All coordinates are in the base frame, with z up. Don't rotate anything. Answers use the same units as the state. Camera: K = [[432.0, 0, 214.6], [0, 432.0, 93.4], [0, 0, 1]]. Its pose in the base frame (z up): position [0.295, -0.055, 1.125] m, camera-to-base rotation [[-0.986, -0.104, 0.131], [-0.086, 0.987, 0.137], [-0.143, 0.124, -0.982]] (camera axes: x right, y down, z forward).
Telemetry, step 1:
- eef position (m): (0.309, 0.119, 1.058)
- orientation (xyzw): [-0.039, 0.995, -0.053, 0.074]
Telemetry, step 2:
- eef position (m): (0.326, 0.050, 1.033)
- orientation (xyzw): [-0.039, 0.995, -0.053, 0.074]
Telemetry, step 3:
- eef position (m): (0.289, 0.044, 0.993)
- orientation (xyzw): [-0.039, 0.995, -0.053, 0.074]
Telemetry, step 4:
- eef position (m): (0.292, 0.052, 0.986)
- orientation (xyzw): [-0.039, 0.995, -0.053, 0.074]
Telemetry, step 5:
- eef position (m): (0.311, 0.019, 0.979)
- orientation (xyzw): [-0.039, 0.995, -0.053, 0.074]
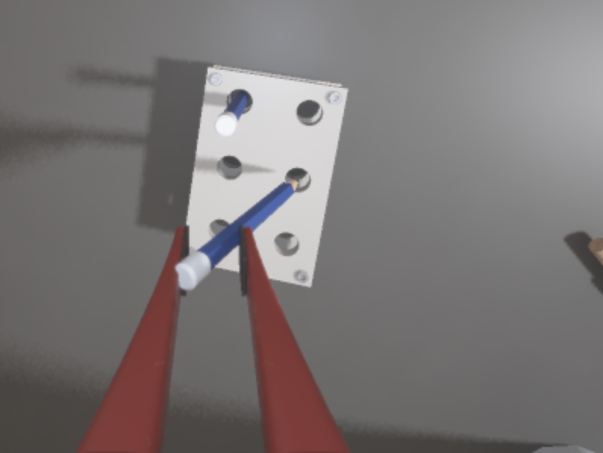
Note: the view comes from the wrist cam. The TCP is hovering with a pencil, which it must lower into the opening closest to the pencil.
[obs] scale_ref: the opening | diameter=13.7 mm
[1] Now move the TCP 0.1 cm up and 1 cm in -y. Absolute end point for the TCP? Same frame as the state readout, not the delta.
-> (0.311, 0.009, 0.980)

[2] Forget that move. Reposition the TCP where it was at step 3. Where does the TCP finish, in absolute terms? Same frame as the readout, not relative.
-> (0.289, 0.044, 0.993)
